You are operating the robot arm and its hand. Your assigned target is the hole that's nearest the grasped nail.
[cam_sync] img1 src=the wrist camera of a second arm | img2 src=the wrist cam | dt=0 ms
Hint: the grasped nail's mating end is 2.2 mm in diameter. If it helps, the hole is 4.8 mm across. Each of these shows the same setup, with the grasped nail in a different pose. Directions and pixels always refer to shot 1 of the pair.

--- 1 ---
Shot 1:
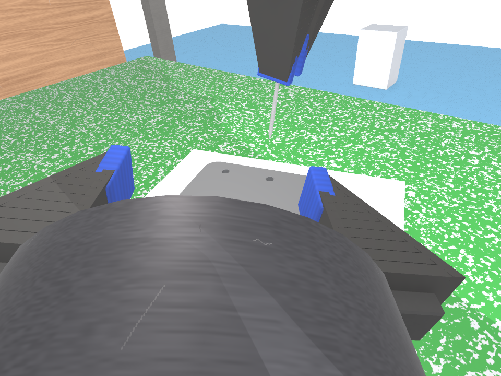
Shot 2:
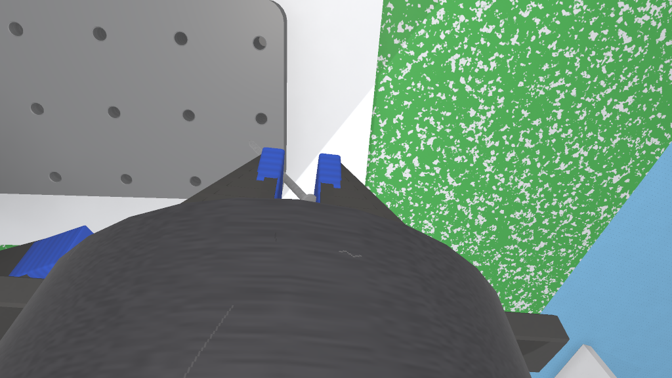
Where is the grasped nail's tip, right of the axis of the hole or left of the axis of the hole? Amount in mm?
1 mm right
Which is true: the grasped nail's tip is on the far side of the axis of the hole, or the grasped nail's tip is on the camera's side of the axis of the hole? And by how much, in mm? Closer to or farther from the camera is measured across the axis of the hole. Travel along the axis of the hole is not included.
1 mm to the camera's side
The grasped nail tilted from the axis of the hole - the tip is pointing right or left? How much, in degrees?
10 degrees left
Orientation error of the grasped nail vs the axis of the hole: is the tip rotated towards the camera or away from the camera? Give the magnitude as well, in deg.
24 degrees towards
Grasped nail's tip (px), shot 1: [269, 139]
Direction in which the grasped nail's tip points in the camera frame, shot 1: [-0.13, 0.97, 0.23]

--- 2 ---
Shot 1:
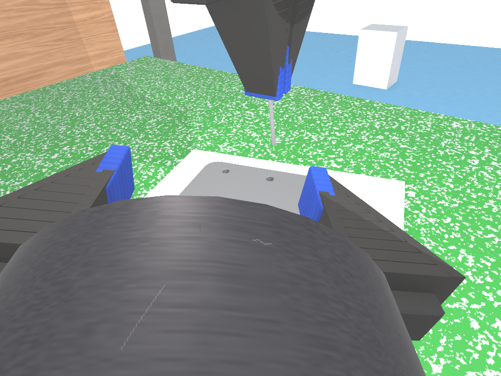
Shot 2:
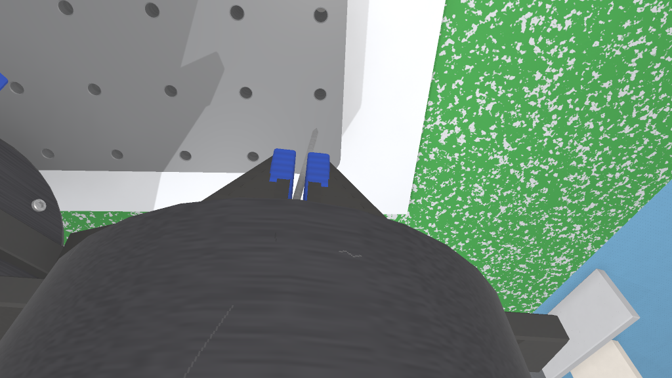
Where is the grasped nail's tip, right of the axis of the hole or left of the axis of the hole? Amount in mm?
3 mm right
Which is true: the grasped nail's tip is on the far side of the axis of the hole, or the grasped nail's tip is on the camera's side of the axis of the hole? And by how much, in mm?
2 mm to the camera's side
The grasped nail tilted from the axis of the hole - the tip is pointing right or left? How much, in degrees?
3 degrees right
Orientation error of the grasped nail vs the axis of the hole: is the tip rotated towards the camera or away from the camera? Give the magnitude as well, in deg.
6 degrees away
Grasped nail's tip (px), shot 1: [274, 147]
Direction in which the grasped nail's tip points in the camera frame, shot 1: [0.11, 0.74, 0.67]

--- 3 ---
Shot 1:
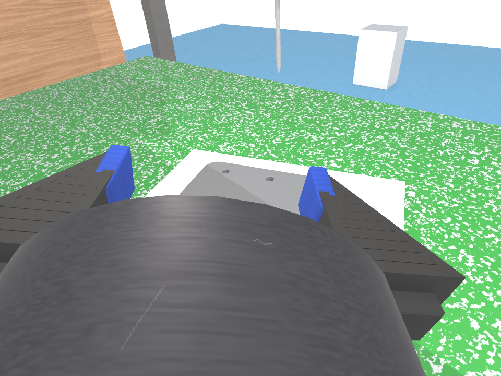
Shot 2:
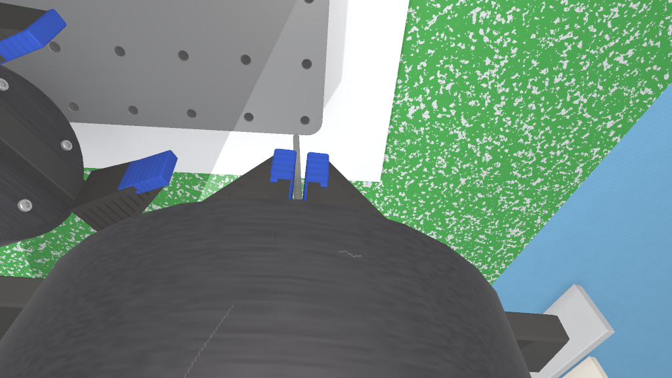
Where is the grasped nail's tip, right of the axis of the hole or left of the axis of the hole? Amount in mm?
6 mm right
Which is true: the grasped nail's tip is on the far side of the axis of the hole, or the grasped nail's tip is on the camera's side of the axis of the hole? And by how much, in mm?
4 mm to the camera's side
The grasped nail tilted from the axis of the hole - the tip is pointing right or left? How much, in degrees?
1 degree right
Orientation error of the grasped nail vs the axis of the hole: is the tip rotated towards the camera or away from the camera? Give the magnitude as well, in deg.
4 degrees towards
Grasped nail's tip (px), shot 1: [278, 72]
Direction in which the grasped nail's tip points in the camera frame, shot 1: [0.07, 0.84, 0.53]

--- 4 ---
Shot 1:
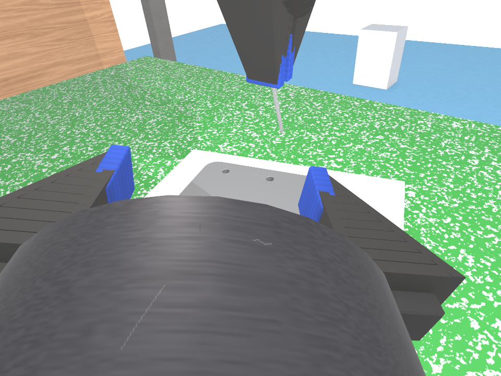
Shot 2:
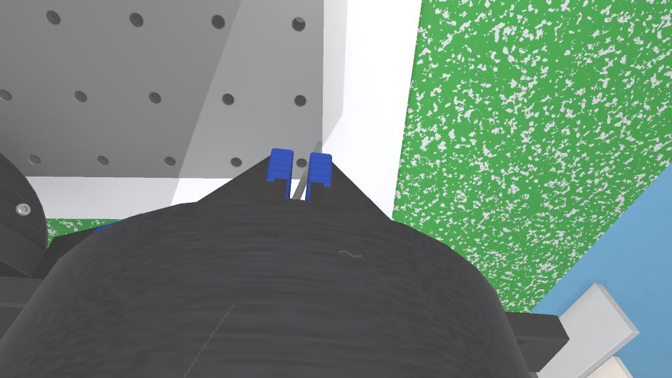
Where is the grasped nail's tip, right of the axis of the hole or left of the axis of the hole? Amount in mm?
8 mm right
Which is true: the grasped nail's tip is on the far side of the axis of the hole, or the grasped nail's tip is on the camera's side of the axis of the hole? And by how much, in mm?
7 mm to the far side
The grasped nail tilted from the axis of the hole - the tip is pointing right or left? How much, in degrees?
9 degrees right
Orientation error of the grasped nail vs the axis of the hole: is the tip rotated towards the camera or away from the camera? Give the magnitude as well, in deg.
5 degrees away
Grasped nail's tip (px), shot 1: [282, 133]
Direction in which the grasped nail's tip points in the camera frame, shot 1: [0.22, 0.73, 0.65]

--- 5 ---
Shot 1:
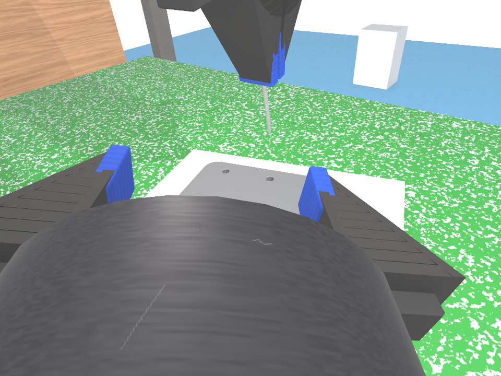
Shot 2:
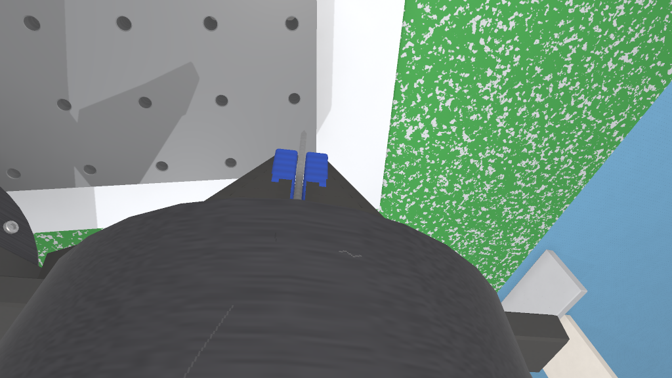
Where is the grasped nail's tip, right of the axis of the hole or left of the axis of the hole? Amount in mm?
1 mm right
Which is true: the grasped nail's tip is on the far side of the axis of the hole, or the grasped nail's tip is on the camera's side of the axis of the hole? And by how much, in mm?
1 mm to the far side
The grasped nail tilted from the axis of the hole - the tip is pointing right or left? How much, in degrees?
4 degrees right
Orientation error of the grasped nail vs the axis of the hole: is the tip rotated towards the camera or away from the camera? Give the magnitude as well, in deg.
6 degrees away
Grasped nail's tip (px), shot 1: [270, 134]
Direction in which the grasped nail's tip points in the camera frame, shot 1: [0.14, 0.73, 0.67]

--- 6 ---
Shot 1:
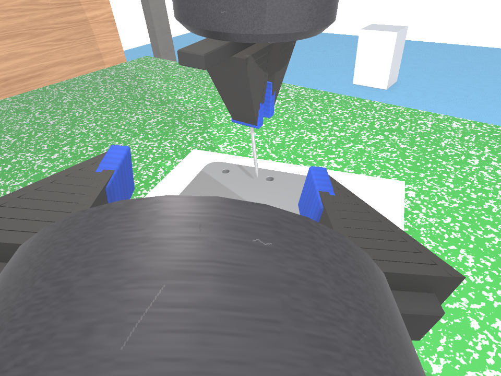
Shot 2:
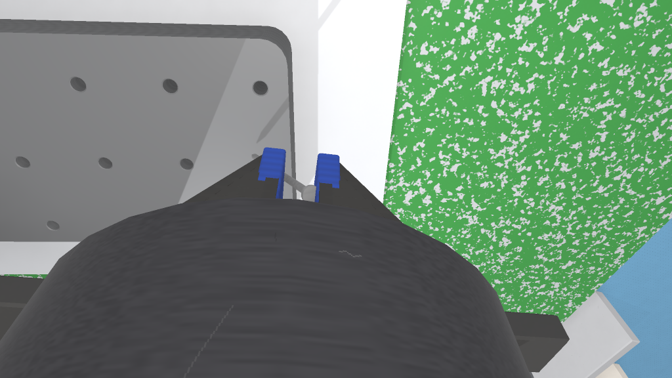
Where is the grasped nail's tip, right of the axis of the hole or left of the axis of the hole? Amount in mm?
7 mm left
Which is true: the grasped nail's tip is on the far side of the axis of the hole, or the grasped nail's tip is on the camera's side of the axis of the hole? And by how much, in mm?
2 mm to the camera's side
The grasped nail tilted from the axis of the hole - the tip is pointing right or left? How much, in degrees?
4 degrees right
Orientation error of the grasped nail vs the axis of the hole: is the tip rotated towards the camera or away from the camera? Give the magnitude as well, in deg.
31 degrees towards
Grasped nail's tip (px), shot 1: [257, 176]
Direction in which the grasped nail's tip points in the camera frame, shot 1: [0.12, 0.99, 0.10]
